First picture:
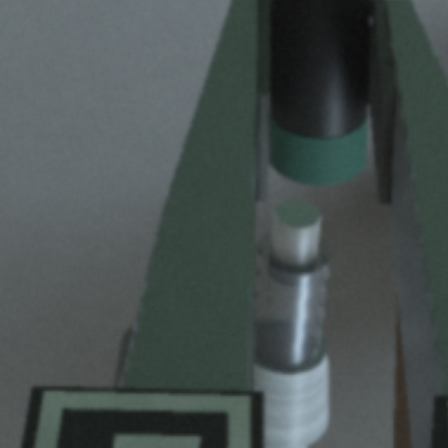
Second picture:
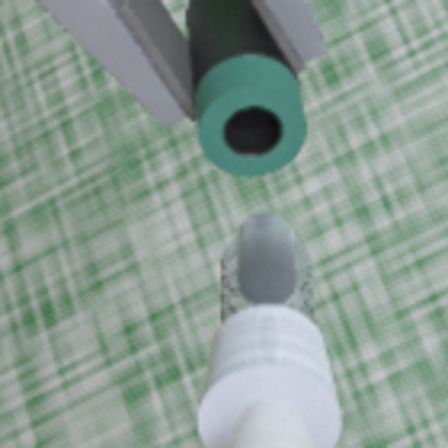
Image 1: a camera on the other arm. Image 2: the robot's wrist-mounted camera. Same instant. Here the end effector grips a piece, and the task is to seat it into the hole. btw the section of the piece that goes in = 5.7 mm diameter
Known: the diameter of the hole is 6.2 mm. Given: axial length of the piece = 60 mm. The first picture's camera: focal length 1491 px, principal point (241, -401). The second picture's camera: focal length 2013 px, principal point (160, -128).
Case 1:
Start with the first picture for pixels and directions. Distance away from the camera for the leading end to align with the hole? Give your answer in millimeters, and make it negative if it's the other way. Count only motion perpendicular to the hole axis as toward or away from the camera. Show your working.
The first picture: leading end at (297, 213), hole at (316, 155)
The second picture: leading end at (265, 234), hole at (252, 131)
Let g be the gap along the axis, d the offset away from the first picture's camera, and s the offset to the right in the first picture
s ≈ -2.1 mm
In the first picture it looks 6.7 mm out along the axis: 0.83 g - 0.56 d = 6.7
In the second picture it looks 10.4 mm out along the axis: 0.56 g + 0.77 d - 0.3 s = 10.4
Solving: g = 11.2 mm, d = 4.6 mm
=> -4.6
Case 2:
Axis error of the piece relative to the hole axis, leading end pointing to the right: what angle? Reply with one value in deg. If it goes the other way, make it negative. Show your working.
Leading end at (297, 213)
30 mm back along its center line: (275, 429)
If it were straight, that would be at (292, 424)
The difference has a component of 17.1 px to the left
At about 8.06 px/mm, that's 17.1 / 8.06 = 2.1 mm
Its rear end leans asin(2.1 / 30) = 4° that way, so its leading end points to the right
=> 4
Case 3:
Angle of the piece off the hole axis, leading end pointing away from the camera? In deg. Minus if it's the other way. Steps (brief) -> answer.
Leading end at (297, 213)
30 mm back along its center line: (275, 429)
If it were straight, that would be at (292, 424)
The difference has a component of 6.8 px nearer to the camera
At about 6.22 px/mm, that's 6.8 / 6.22 = 1.1 mm
Its rear end leans asin(1.1 / 30) = 2° that way, so its leading end points further from the camera
=> 2
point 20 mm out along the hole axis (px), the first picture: (312, 304)
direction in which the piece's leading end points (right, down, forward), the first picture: [0.08, -0.98, -0.20]
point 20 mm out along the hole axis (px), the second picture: (271, 248)
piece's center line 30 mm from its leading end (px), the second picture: (270, 442)
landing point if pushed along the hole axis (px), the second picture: (255, 171)
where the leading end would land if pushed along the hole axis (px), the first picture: (299, 131)
